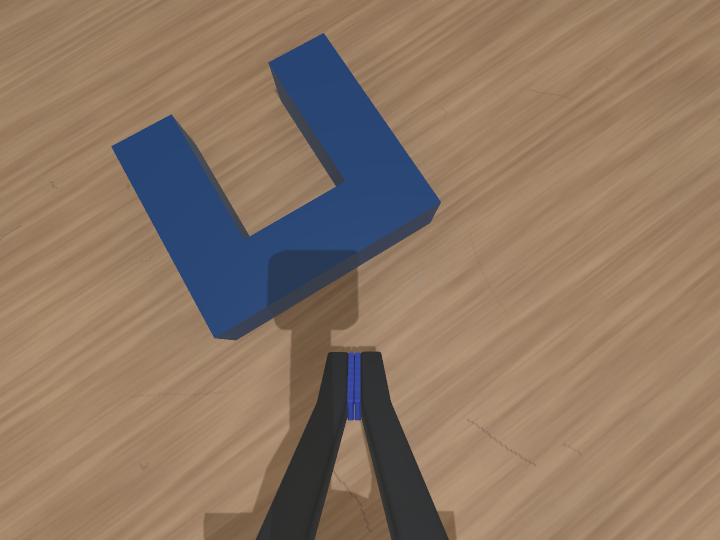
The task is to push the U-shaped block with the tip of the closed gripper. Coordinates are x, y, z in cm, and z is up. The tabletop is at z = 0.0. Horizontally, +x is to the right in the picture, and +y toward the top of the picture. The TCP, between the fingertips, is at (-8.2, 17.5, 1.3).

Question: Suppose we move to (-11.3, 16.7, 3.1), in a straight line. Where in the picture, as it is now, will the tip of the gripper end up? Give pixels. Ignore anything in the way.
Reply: (257, 387)

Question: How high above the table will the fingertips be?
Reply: 3.1 cm

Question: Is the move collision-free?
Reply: Yes
